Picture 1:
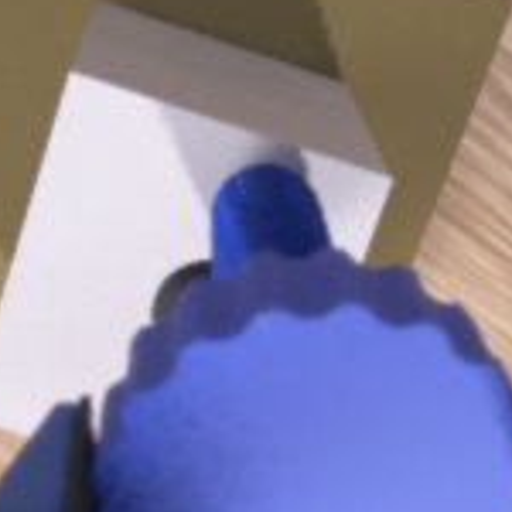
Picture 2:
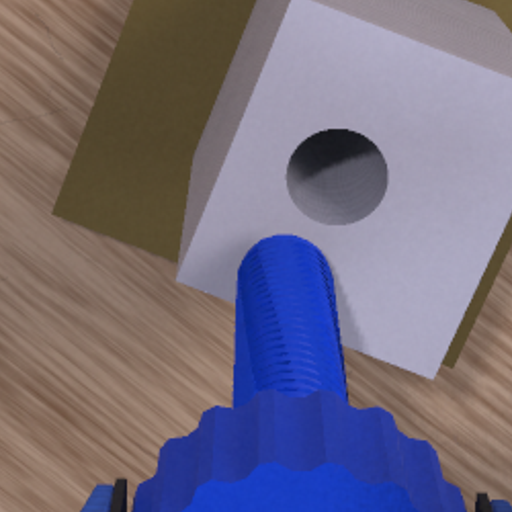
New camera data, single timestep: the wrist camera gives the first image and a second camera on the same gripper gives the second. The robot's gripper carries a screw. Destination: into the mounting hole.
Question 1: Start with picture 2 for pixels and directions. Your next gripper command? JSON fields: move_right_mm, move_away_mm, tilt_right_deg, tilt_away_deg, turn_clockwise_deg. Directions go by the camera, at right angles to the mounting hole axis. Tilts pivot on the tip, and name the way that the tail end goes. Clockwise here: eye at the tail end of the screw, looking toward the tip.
{"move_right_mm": 10.4, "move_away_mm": -14.8, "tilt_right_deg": 0, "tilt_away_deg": 0, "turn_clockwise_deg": 0}
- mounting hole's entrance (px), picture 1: (208, 315)
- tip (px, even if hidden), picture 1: (265, 216)
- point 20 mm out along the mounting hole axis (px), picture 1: (211, 363)
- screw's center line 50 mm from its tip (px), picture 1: (287, 338)
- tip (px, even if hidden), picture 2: (284, 277)
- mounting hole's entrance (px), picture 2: (337, 177)
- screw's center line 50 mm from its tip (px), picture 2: (291, 419)
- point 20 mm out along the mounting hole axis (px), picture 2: (344, 217)
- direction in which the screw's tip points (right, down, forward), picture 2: [0.07, -0.22, 0.97]
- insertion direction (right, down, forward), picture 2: [0.07, -0.22, 0.97]
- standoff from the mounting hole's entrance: 5.1 mm
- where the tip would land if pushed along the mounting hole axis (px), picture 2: (284, 266)
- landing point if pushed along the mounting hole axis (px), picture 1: (263, 206)

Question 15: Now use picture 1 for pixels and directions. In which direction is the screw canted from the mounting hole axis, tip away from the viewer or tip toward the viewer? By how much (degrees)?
0 deg
